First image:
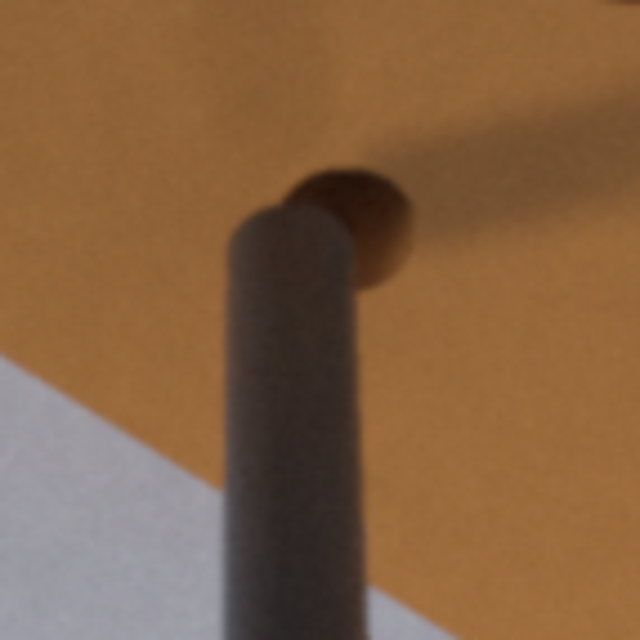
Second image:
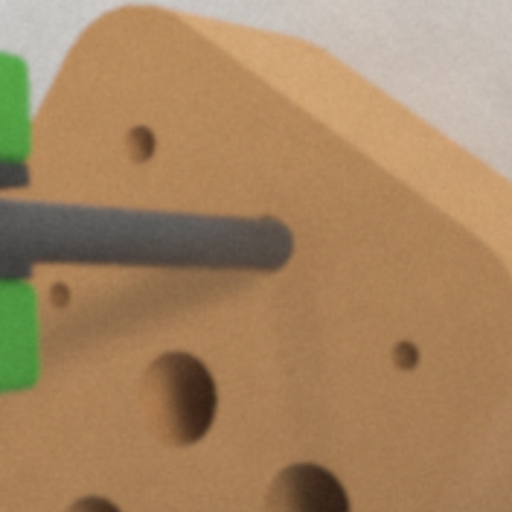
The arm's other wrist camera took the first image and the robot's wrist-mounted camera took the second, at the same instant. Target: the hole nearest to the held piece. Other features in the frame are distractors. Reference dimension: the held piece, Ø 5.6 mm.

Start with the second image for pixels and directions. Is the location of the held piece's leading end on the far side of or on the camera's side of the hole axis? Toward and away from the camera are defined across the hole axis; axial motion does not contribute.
camera's side
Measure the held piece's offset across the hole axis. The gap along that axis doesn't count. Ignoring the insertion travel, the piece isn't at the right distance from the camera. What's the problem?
It's too close to the camera.
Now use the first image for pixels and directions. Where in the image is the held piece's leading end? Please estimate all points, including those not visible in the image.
(290, 259)
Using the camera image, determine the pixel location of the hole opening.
(345, 231)
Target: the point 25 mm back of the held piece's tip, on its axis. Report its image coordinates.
(295, 605)
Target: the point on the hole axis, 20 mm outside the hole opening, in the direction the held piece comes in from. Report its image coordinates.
(354, 493)
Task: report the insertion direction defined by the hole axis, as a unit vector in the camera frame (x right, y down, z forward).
[-0.01, -0.62, 0.78]
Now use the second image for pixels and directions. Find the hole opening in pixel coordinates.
(266, 245)
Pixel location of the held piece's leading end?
(271, 245)
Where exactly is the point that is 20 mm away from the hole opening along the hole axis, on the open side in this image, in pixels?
(156, 239)
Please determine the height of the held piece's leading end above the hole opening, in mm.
3 mm
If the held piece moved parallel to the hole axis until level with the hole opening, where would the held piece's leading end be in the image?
(285, 246)
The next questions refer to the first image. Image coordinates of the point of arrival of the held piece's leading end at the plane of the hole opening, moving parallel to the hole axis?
(289, 226)
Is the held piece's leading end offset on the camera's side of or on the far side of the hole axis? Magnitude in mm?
0 mm
